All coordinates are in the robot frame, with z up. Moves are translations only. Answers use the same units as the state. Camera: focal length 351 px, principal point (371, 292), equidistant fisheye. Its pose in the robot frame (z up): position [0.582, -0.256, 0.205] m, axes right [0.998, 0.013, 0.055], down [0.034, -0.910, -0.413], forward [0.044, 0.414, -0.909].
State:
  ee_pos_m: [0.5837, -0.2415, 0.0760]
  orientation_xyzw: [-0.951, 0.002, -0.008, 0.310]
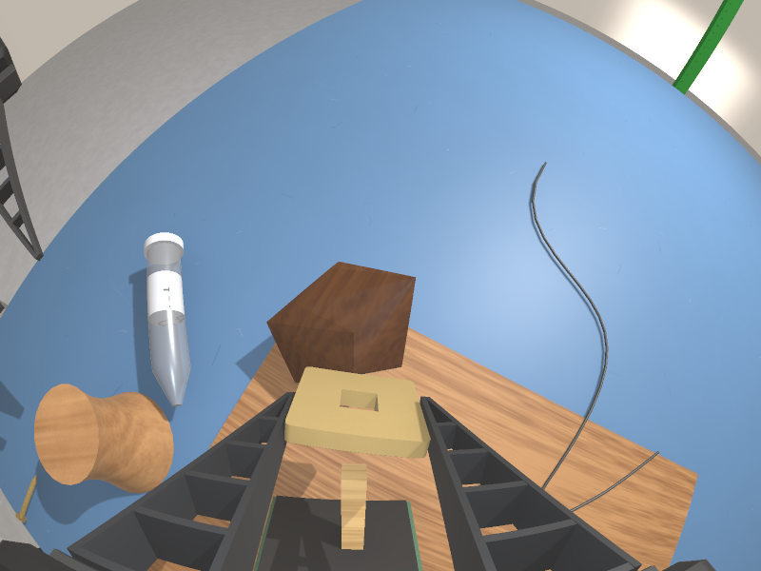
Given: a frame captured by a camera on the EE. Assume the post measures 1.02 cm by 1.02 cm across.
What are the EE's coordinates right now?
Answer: [0.5837, -0.2415, 0.0760]
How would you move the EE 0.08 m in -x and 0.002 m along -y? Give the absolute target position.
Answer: [0.5037, -0.2435, 0.0760]
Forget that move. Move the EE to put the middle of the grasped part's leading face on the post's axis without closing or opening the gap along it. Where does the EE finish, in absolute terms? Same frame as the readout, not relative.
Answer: [0.5833, -0.2406, 0.0747]
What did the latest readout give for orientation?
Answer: [-0.951, 0.002, -0.008, 0.310]
